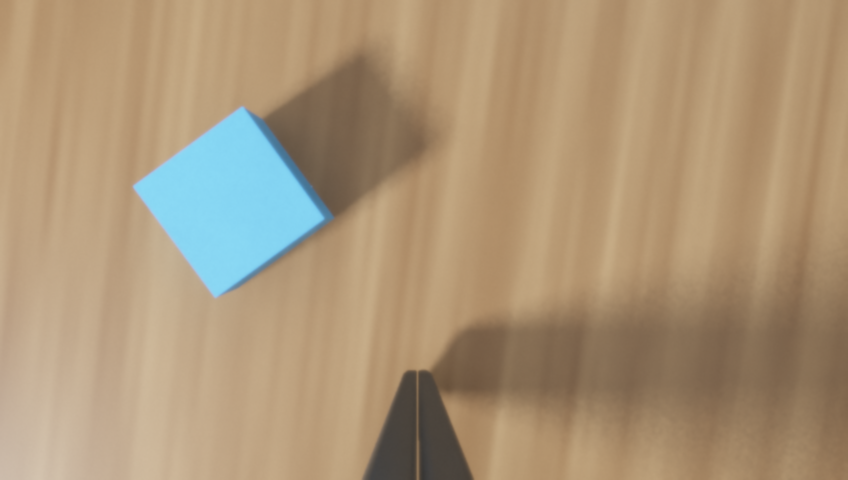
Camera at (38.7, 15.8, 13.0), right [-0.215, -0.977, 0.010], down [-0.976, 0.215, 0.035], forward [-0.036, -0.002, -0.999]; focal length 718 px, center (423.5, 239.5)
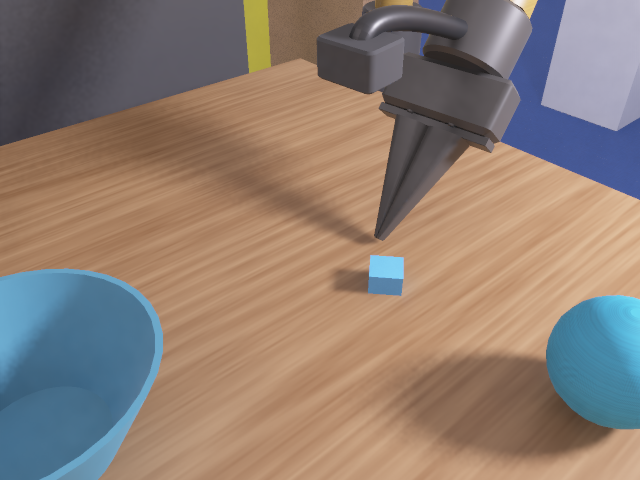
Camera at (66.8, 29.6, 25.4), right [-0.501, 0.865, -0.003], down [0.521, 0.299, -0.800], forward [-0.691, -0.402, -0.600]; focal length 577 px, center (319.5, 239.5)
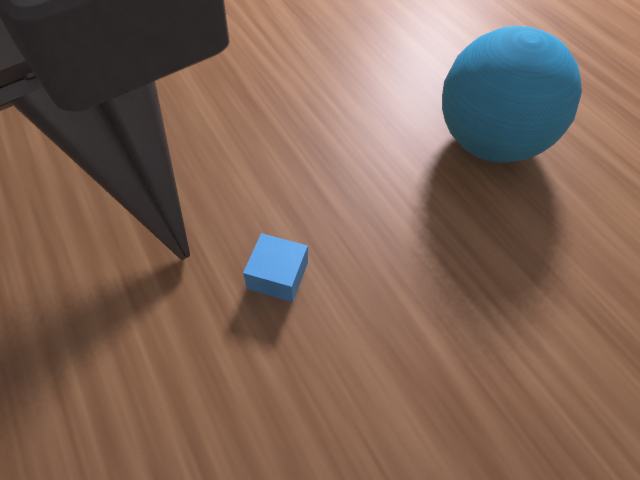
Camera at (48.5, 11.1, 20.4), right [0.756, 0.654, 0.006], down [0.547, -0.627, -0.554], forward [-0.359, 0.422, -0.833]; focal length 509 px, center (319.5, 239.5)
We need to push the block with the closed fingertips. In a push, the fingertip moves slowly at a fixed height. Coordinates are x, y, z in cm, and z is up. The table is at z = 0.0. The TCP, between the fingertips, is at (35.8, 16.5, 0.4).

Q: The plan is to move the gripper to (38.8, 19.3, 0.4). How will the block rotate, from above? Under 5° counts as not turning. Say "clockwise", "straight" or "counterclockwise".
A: clockwise

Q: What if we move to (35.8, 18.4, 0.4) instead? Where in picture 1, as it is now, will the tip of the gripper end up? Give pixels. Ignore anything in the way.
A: (310, 406)

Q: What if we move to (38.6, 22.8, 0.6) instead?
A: (26, 310)
